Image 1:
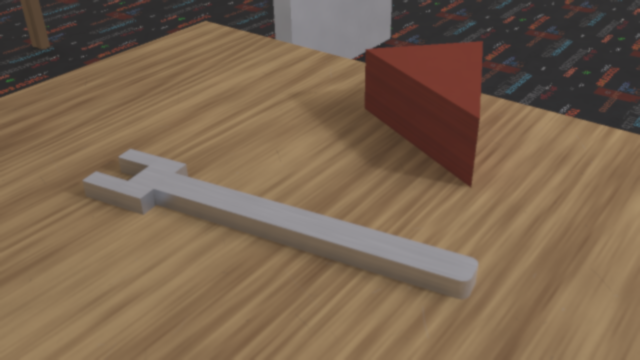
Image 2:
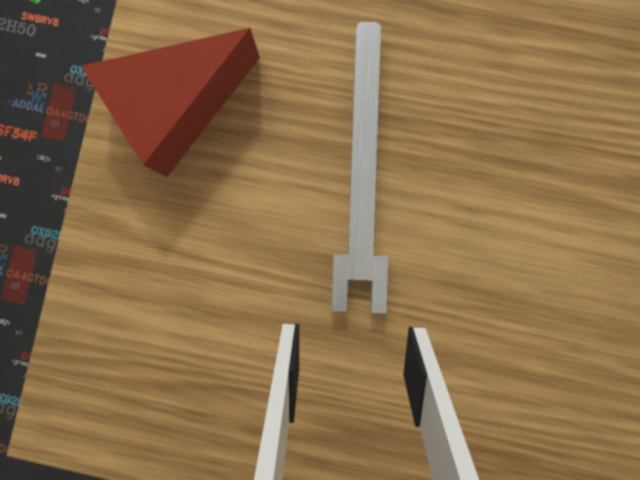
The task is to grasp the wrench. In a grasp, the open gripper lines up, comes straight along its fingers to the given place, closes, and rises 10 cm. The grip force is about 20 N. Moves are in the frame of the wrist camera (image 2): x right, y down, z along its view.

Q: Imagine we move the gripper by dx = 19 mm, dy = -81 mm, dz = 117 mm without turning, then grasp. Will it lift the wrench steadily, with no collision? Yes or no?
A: Yes

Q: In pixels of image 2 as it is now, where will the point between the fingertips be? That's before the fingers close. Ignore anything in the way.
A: (369, 170)
